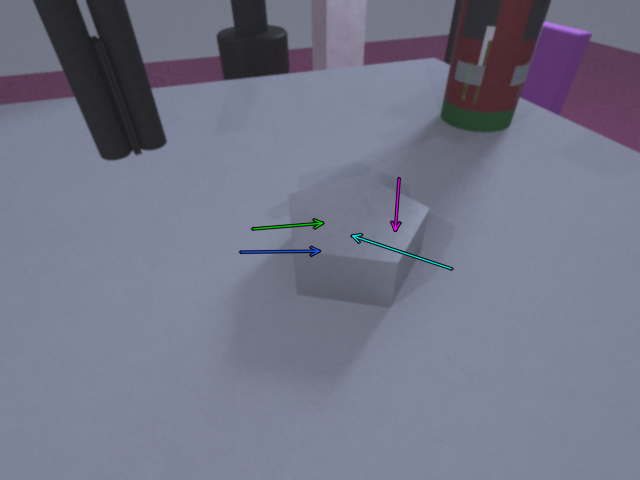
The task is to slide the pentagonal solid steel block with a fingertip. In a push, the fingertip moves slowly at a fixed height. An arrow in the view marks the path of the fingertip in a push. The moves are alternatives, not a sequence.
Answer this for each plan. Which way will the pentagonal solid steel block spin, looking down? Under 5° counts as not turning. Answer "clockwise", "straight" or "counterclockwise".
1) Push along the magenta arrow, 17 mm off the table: clockwise
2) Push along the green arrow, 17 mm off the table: clockwise
